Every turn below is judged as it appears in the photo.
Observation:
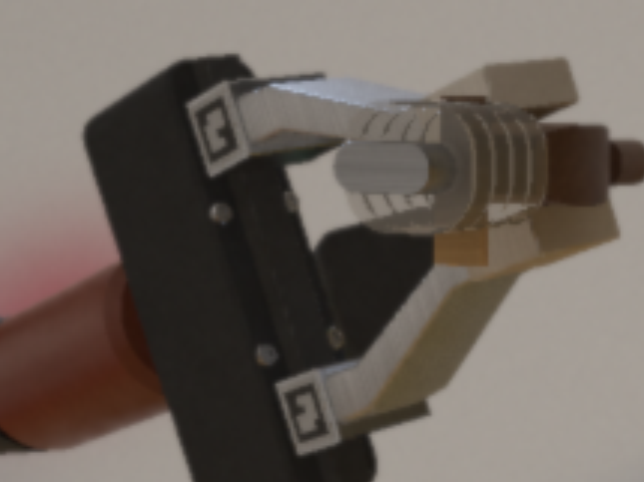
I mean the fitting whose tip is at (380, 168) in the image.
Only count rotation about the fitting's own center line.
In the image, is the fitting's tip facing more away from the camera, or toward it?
toward
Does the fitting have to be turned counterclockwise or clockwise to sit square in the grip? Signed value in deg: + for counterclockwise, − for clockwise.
19
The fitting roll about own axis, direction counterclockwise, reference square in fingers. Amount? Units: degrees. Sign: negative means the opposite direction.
-19
